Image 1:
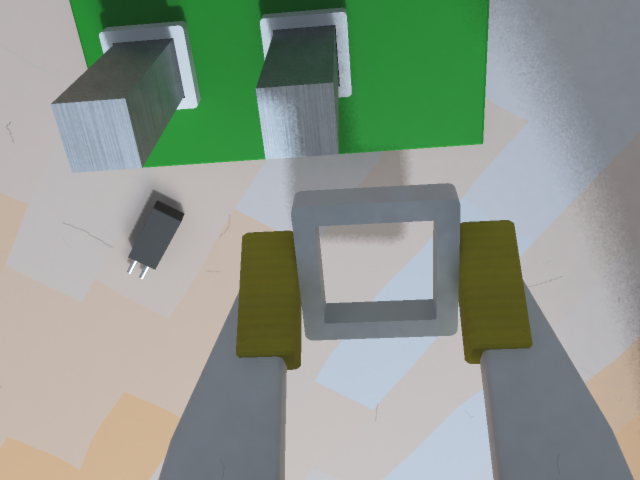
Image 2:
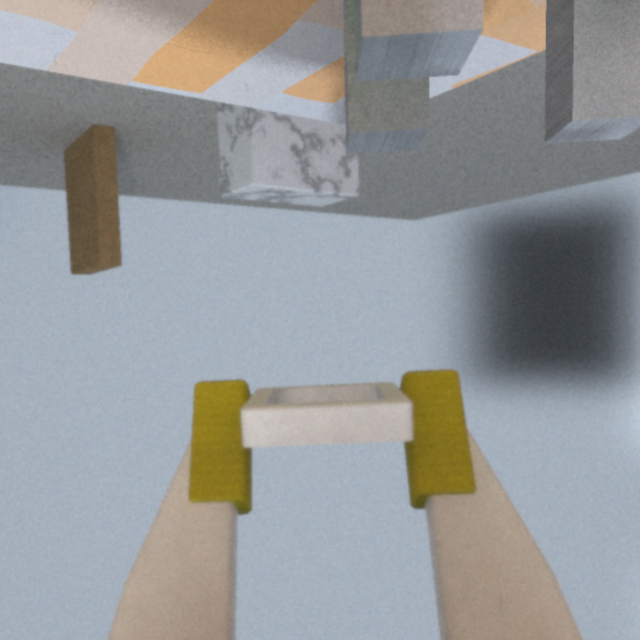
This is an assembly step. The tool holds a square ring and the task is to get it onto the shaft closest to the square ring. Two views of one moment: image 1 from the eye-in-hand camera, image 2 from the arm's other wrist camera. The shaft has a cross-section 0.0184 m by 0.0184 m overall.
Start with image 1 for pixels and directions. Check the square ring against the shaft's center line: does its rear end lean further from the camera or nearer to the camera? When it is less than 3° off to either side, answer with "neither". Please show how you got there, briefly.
Leading end at (377, 255)
10 mm back along its center line: (378, 287)
If it were straight, that would be at (380, 289)
The difference has a component of 1.3 px nearer to the camera
At about 5.1 px/mm, that's 1.3 / 5.1 = 0.3 mm
Its rear end leans asin(0.3 / 10) = 2° that way, so its leading end points further from the camera
Answer: neither

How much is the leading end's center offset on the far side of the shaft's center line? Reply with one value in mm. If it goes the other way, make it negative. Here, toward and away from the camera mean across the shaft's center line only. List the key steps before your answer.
Image 1: leading end at (377, 255), shaft at (298, 122)
Image 2: leading end at (324, 393), shaft at (413, 57)
Let g be the gap along the axis, d the offset away from image 1's camera, and s the offset to the right in image 1
s ≈ 16.5 mm
In image 1 it looks 20.6 mm out along the axis: 0.37 g + 0.92 d - 0.13 s = 20.6
In image 2 it looks 50.3 mm out along the axis: 0.93 g - 0.35 d - 0.08 s = 50.3
Solving: g = 56.3 mm, d = 2.1 mm
Answer: 2.1

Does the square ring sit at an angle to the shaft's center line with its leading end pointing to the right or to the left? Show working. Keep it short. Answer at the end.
Leading end at (377, 255)
10 mm back along its center line: (378, 287)
If it were straight, that would be at (380, 289)
The difference has a component of 1.7 px to the left
At about 6.25 px/mm, that's 1.7 / 6.25 = 0.3 mm
Its rear end leans asin(0.3 / 10) = 2° that way, so its leading end points to the right
Answer: Right

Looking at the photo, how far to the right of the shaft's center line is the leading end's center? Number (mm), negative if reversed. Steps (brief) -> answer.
Leading end at (377, 255), shaft at (298, 122)
Gap along the axis ≈ 56.1 mm
Pushed straight on, it lands at (365, 131)
Its miss has a component of 67.5 px to the right
Scale that way ≈ 4.1 px/mm
Offset = 67.5 / 4.1 = 16.5 mm
Answer: 16.5

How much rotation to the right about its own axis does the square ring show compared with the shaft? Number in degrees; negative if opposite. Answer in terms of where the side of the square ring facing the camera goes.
0
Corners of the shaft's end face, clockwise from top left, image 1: (255, 88), (333, 82), (338, 154), (265, 159)
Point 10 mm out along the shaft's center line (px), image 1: (296, 138)
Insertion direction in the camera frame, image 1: [0.02, -0.52, 0.85]
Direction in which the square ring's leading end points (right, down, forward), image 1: [0.05, -0.50, 0.87]
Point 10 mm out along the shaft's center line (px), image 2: (414, 119)
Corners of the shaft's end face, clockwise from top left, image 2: (362, 37), (483, 28), (458, 75), (355, 81)
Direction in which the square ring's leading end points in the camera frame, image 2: [-0.06, -0.99, -0.12]
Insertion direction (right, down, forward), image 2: [-0.03, -1.00, -0.09]
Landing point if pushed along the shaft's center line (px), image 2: (317, 54)

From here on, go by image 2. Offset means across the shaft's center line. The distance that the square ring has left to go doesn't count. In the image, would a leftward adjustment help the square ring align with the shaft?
No

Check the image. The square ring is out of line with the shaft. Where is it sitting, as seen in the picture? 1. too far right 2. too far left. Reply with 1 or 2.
2
